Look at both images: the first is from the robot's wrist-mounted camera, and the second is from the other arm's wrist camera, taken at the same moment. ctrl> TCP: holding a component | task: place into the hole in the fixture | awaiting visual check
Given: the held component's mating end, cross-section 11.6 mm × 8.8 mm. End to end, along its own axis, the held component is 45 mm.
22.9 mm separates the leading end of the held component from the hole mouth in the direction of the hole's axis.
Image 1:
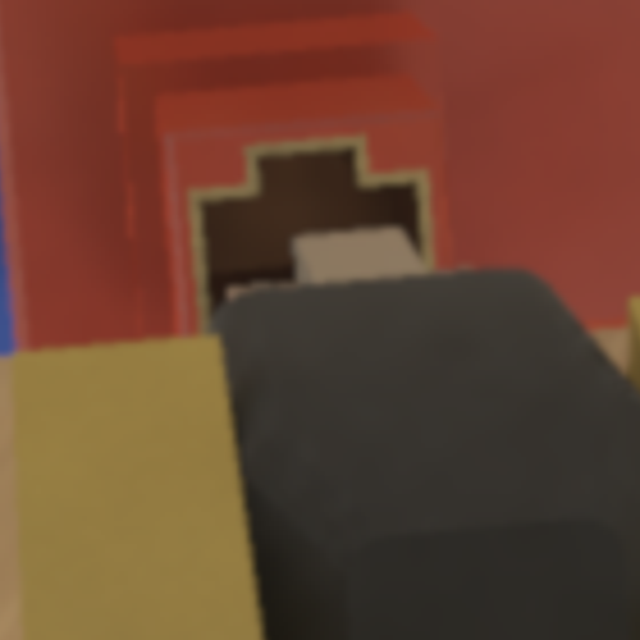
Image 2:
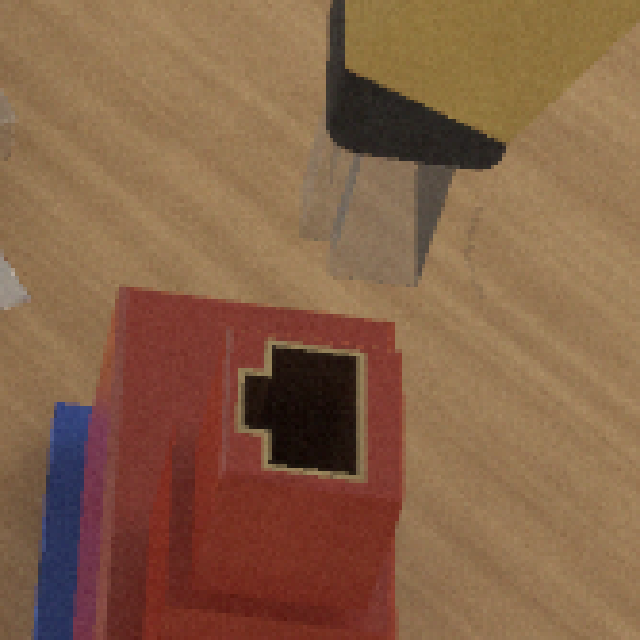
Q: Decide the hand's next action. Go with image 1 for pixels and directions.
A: It's lined up and straight, so guide it straight in.
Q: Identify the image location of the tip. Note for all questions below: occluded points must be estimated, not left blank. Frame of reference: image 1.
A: (354,344)
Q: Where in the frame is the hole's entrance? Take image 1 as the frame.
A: (313,253)
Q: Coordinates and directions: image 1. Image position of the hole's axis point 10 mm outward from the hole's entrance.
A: (330,289)
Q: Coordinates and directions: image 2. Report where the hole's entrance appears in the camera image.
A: (314,409)
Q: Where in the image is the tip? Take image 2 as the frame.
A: (371,225)
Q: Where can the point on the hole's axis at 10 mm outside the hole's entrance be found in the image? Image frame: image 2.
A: (337,332)
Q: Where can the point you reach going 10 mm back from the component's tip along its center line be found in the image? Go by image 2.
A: (398,135)
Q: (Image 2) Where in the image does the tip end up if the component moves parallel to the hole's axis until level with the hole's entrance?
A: (315,410)
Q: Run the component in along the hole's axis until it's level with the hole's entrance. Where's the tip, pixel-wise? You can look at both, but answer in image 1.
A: (313,255)
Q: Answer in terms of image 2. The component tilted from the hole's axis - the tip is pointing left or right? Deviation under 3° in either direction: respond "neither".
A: neither
